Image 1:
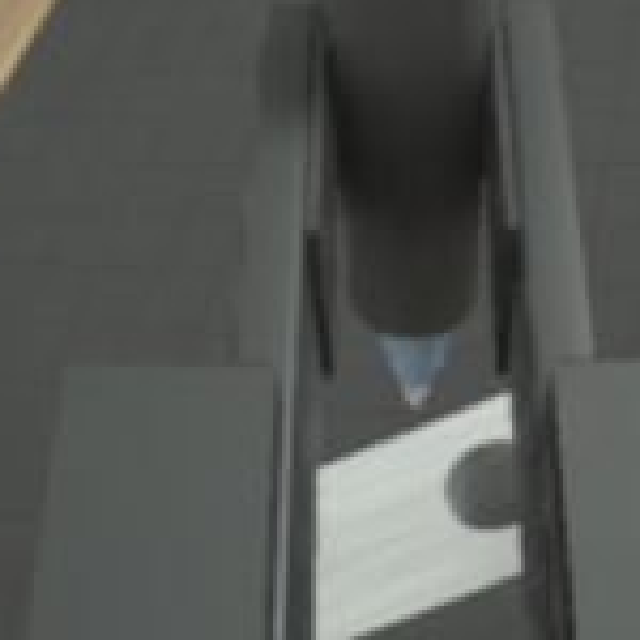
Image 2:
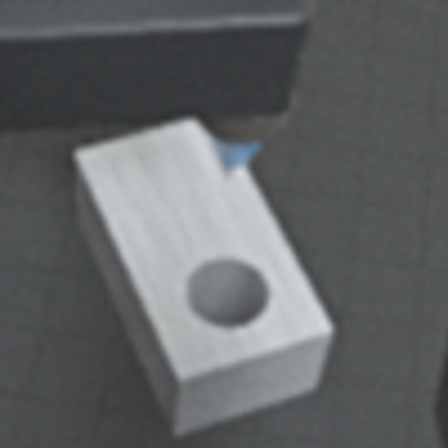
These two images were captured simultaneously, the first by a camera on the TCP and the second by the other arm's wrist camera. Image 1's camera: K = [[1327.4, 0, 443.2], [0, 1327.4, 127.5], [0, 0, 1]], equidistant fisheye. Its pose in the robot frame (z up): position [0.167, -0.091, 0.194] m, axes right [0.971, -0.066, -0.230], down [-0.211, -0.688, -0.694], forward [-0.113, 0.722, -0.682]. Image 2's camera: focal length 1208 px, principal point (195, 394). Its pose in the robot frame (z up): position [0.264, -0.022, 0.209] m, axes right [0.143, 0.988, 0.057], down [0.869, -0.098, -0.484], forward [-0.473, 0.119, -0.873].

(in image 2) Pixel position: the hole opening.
(227, 292)
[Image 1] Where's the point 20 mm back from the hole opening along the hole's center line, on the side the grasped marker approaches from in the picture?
(466, 415)
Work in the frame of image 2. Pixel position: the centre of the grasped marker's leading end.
(229, 175)
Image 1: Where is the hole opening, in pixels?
(495, 484)
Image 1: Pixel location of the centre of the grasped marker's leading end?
(415, 401)
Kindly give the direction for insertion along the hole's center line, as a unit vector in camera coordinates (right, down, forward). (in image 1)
[0.23, 0.69, 0.68]
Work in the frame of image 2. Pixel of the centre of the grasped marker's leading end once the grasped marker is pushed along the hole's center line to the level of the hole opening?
(217, 268)
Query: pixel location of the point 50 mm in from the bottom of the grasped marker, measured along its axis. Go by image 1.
(410, 151)
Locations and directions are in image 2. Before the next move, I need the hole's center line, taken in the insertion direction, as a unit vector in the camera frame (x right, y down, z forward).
[-0.06, 0.48, 0.87]
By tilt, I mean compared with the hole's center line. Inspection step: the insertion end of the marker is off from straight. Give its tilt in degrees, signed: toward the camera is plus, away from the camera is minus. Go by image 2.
-14°
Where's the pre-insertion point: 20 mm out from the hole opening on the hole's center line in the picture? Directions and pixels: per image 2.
(237, 227)
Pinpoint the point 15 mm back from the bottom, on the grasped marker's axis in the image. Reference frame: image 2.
(235, 134)
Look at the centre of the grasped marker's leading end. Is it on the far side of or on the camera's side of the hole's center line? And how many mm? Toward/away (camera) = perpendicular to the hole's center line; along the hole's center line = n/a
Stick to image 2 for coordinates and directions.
far side, 5 mm
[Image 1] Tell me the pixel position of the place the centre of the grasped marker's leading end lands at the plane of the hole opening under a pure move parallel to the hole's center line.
(459, 497)
